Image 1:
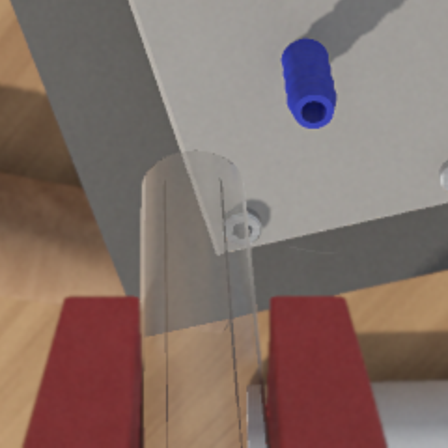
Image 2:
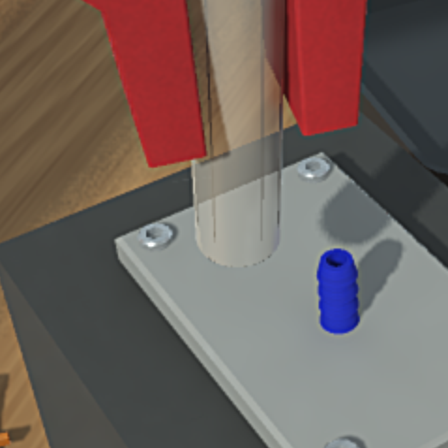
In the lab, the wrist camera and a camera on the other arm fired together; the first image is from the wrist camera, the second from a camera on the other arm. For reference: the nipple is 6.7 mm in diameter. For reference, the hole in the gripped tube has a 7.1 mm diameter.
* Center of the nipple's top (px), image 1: (313, 112)
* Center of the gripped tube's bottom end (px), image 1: (192, 186)
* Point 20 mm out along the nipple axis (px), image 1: (330, 210)
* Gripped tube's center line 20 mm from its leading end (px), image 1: (199, 326)
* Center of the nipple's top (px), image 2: (336, 259)
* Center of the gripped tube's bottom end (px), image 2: (238, 236)
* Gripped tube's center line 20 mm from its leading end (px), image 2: (236, 139)
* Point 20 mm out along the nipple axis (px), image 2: (331, 159)
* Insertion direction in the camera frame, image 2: [0.00, 0.74, 0.67]
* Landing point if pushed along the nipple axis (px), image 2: (245, 294)
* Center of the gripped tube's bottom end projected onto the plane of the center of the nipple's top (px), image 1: (193, 130)
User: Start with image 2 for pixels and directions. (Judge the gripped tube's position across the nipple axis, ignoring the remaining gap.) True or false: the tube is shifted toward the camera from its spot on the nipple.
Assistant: True
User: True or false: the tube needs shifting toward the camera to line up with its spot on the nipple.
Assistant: False
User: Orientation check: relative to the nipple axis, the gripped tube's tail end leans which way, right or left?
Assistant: Right
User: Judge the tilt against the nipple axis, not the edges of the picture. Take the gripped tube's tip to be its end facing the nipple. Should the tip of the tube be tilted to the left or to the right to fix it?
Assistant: The tip should be tilted to the right.
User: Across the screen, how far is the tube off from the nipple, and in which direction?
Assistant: 14.6 mm to the left
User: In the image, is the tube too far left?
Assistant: Yes
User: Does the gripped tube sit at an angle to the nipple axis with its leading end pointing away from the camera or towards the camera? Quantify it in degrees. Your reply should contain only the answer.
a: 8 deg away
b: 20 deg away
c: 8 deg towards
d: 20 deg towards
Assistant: a
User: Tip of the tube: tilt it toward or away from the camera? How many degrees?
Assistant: Toward, 8°
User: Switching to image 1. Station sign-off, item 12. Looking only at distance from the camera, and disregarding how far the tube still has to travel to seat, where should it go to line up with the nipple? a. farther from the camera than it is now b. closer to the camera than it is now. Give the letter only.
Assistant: b
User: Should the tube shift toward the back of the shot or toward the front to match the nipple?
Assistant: Toward the front
